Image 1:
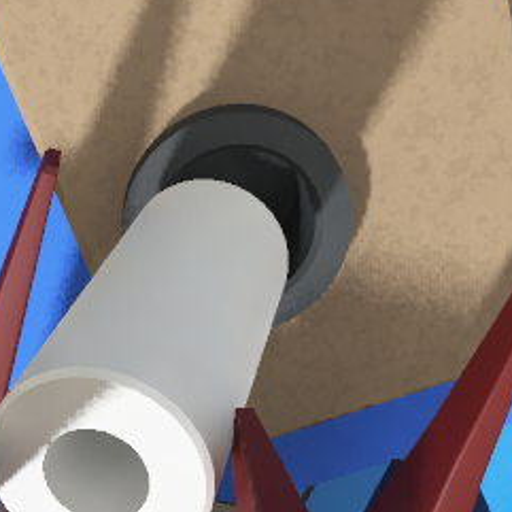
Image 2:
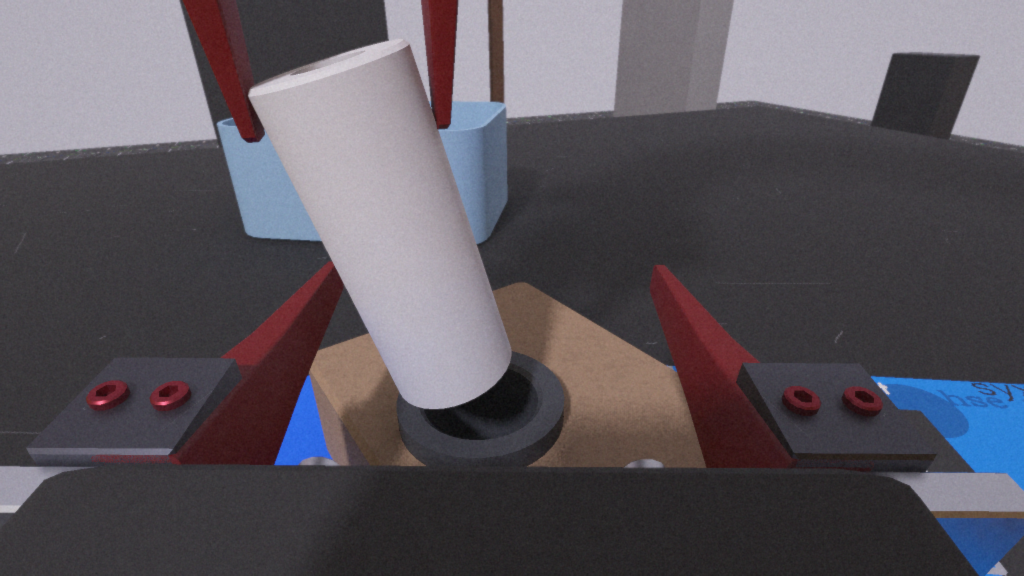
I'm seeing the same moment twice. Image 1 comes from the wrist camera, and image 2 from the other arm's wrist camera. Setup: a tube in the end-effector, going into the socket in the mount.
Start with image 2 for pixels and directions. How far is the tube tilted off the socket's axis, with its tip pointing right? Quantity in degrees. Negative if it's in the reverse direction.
+15
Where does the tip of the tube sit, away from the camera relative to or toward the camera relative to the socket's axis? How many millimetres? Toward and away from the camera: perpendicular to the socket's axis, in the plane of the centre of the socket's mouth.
1.9 mm toward
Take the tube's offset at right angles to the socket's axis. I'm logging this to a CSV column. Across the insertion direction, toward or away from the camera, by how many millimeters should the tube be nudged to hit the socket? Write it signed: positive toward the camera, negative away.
-1.9
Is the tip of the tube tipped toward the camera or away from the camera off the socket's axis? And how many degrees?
3° away
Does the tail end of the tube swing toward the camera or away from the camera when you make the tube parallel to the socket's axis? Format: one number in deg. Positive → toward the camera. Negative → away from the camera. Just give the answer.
-3
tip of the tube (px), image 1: [207, 259]
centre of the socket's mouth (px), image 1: [237, 230]
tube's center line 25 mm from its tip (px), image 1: [173, 326]
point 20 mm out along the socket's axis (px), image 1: [249, 275]
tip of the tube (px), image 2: [454, 364]
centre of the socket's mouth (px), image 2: [481, 395]
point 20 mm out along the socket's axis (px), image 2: [477, 322]
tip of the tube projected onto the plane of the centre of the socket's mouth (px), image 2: [457, 402]
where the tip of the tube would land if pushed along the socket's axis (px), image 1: [202, 236]
